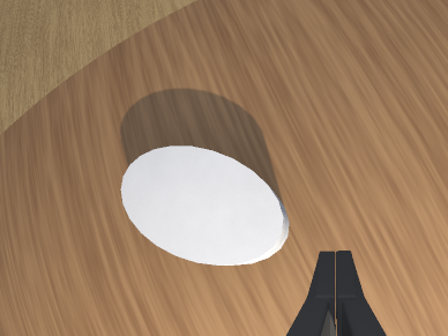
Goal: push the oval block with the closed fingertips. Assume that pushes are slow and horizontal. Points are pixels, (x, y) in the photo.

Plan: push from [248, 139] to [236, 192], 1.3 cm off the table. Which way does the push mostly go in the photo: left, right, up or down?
down

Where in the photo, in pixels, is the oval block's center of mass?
[200, 206]

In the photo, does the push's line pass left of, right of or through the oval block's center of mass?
Right of it

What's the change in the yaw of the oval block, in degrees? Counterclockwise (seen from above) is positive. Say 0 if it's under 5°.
-25
